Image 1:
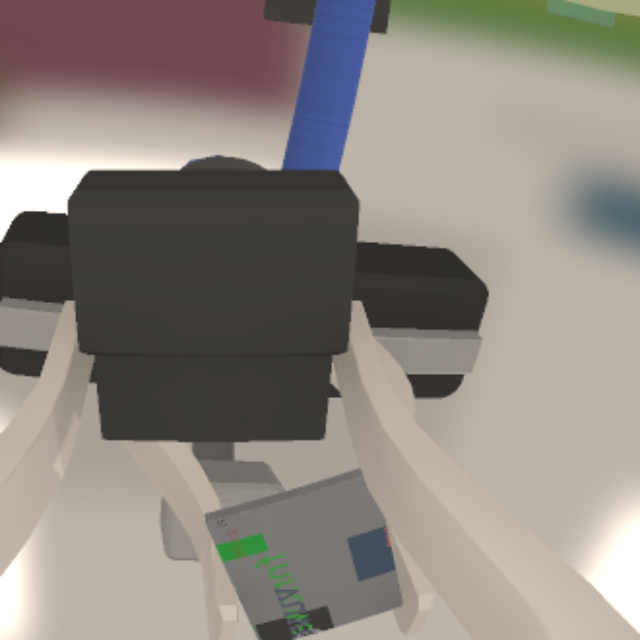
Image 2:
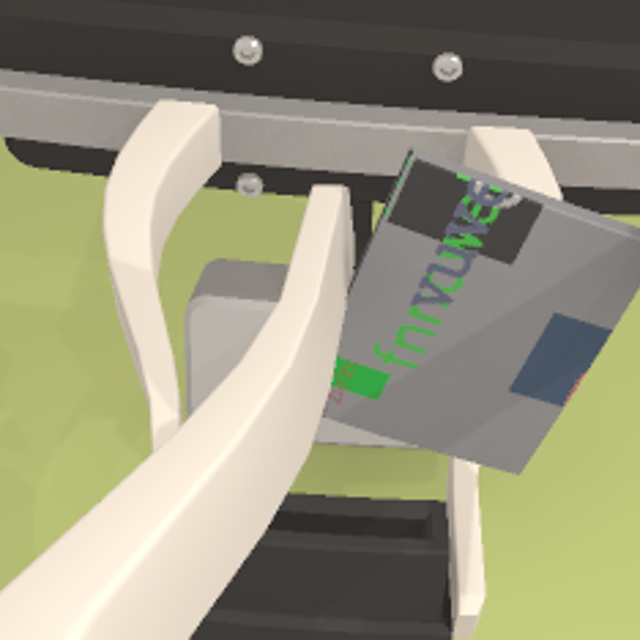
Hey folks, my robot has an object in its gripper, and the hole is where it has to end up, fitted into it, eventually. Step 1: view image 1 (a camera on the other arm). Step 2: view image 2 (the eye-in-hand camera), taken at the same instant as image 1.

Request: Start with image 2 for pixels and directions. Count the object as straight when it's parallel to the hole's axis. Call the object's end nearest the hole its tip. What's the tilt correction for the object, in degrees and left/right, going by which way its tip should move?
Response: 16.3° right
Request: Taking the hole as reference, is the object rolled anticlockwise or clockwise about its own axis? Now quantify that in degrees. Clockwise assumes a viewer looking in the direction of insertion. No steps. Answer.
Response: Clockwise, 4.8°
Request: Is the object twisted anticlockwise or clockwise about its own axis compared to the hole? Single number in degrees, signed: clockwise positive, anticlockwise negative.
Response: 4.8
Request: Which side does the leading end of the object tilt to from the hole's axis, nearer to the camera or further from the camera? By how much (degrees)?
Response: Nearer, 1.2°
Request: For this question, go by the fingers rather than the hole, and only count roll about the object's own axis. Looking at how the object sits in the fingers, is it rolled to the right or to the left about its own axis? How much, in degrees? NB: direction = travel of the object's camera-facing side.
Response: Right, 0.7°
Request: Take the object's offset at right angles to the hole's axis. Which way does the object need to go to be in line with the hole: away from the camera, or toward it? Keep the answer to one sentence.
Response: It needs to go toward the camera.
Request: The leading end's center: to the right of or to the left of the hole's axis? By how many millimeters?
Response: Right, 10.2 mm
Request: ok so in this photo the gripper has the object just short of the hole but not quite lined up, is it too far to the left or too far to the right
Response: too far to the right
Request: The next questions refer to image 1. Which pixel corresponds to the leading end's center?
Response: (289, 494)
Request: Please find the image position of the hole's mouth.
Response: (213, 427)
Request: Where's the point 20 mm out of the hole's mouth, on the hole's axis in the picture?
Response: (213, 528)
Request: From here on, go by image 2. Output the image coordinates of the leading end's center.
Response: (411, 438)
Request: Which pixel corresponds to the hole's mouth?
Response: (307, 518)
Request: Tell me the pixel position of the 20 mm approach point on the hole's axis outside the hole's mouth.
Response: (307, 388)
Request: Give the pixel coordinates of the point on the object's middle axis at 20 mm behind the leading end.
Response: (486, 300)
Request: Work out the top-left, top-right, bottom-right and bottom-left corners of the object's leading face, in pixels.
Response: (301, 396), (518, 462), (518, 476), (297, 409)
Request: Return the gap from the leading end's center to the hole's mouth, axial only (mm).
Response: 8.2 mm
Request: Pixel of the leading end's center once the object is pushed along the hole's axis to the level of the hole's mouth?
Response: (406, 487)
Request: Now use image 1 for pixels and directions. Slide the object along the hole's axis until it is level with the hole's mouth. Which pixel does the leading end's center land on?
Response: (292, 448)
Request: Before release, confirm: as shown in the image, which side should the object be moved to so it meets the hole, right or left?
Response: Left
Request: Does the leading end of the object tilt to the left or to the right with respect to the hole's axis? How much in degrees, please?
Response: Left, 16.3°
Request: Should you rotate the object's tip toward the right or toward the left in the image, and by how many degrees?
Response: Toward the right, 16.3°
